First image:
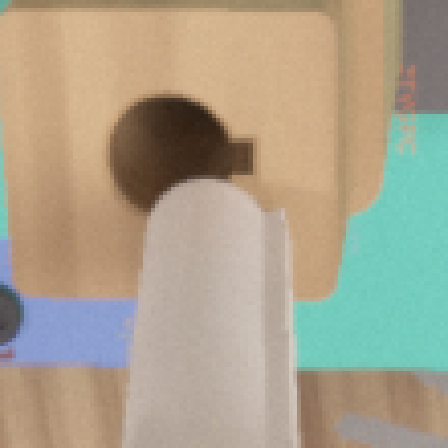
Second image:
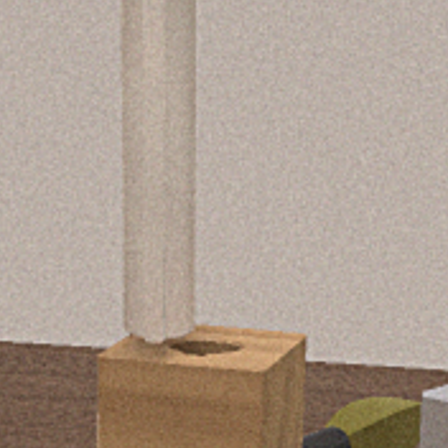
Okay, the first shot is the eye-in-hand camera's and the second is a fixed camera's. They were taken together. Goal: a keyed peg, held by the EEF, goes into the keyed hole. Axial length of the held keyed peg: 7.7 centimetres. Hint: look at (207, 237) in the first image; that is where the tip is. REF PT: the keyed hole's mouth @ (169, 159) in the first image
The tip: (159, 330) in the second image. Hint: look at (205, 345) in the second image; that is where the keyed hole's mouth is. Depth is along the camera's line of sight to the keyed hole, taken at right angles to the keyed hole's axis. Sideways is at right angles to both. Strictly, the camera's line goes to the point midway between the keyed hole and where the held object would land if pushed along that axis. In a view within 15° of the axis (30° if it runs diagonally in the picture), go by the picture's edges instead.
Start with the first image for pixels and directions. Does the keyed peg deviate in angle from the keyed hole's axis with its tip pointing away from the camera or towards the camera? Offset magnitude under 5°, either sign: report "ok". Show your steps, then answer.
Tip at (207, 237)
30 mm back along its center line: (200, 397)
If it were straight, that would be at (154, 399)
The difference has a component of 16.6 px towards the camera
At about 15.54 px/mm, that's 16.6 / 15.54 = 1.1 mm
Its rear end leans asin(1.1 / 30) = 2° that way, so its tip points away from the camera
So: ok
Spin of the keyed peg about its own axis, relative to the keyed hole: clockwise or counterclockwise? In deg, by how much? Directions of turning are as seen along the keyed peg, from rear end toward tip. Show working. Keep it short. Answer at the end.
Across its tip, its midline runs from (137, 251) to (277, 223)
Matched to the keyed hole, that would run from (135, 239) to (278, 236)
So it's rolled about 10° counterclockwise
So: Counterclockwise, 10°
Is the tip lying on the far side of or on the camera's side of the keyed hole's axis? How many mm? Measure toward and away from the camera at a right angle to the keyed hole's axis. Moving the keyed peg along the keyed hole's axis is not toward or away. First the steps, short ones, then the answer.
The first image: tip at (207, 237), keyed hole at (169, 159)
The second image: tip at (159, 330), keyed hole at (205, 345)
Let g be the gap along the axis, d the offset away from the first image's camera, and s the offset to the right in the first image
s ≈ 4.3 mm
In the first image it looks 4.0 mm out along the axis: 0.31 g + 0.95 d - 0.03 s = 4.0
In the second image it looks 1.6 mm out along the axis: 0.98 g + 0.12 d - 0.17 s = 1.6
Solving: g = 1.9 mm, d = 3.7 mm
So: Far side, 3.7 mm
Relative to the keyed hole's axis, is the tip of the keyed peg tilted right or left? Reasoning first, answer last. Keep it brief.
Tip at (207, 237)
30 mm back along its center line: (200, 397)
If it were straight, that would be at (154, 399)
The difference has a component of 42.0 px right
At about 16.86 px/mm, that's 42.0 / 16.86 = 2.5 mm
Its rear end leans asin(2.5 / 30) = 5° that way, so its tip points left
So: Left
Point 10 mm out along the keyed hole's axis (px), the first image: (151, 203)
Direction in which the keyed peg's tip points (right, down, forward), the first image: [-0.03, -0.47, 0.88]
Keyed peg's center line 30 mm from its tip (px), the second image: (158, 76)
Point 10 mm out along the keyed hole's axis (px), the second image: (207, 262)
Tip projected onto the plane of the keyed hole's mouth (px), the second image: (159, 345)
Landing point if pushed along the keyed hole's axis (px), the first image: (210, 229)
